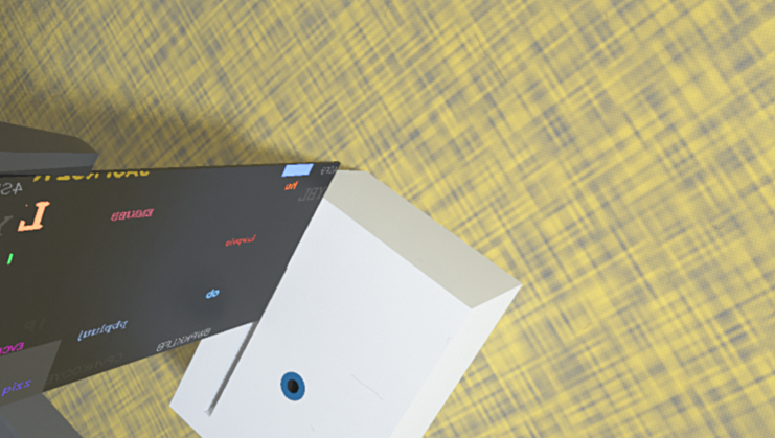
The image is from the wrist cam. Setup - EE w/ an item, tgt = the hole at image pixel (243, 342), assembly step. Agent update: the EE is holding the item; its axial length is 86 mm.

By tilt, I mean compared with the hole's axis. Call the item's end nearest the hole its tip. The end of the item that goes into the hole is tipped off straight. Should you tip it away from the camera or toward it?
away
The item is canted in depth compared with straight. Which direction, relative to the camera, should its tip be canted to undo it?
Away from the camera
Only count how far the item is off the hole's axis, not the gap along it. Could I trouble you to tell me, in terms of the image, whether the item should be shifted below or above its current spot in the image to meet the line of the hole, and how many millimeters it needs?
Below, 23.1 mm
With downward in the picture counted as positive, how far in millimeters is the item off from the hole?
-23.1 mm
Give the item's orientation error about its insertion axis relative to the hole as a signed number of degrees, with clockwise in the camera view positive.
2°
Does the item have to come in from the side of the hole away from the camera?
No
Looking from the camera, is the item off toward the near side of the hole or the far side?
Near side
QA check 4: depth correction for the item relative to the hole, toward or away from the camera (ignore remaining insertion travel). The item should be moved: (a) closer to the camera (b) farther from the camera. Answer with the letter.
b
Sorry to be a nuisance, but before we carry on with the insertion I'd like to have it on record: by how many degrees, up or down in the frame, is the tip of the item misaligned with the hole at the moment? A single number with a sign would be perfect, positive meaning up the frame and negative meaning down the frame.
+2°
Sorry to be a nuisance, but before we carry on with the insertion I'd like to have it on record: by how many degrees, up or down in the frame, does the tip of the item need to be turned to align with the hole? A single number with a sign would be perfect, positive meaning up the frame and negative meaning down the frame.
-2°
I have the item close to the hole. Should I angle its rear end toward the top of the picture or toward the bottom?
Top
